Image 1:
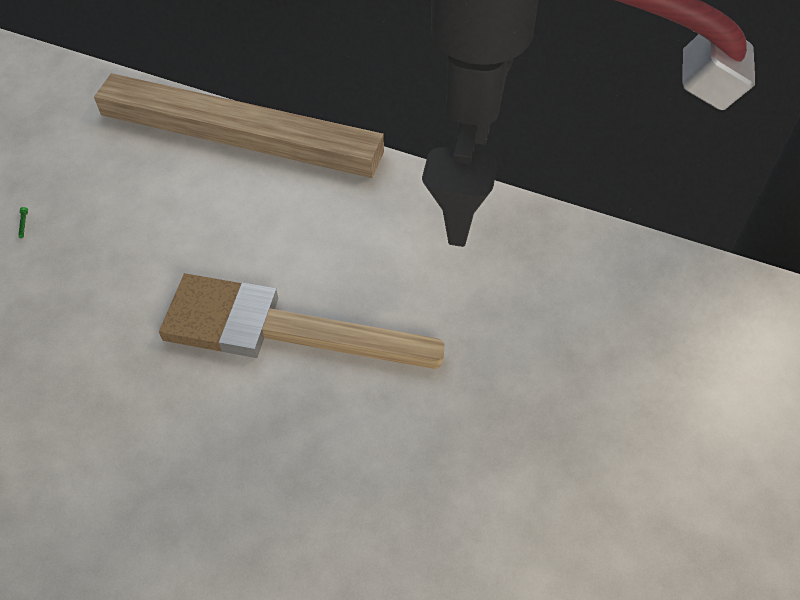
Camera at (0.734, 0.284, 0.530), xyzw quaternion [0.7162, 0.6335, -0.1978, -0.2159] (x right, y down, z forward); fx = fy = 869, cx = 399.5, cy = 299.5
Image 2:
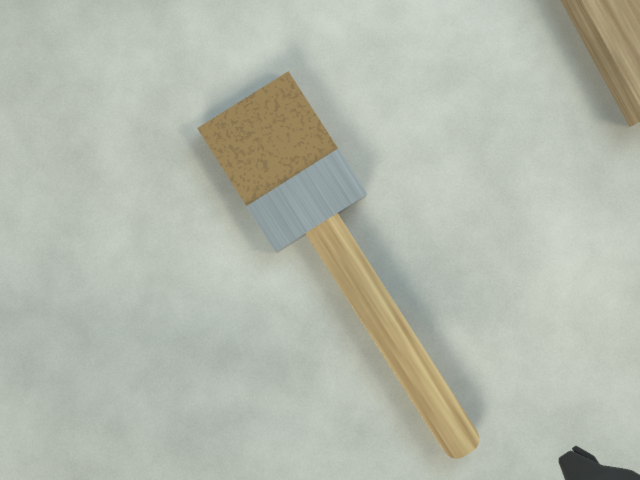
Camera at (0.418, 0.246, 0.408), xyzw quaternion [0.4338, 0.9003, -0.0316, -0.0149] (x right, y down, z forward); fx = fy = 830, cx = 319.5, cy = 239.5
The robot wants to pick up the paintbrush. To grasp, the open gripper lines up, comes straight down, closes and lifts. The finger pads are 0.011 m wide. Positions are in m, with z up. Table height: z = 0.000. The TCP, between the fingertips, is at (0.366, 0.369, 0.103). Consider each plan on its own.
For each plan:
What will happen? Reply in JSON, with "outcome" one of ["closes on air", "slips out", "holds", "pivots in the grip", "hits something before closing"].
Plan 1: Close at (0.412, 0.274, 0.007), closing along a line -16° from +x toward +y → {"outcome": "holds"}
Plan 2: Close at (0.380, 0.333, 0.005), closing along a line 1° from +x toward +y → {"outcome": "hits something before closing"}
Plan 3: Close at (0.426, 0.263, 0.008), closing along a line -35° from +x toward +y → {"outcome": "holds"}
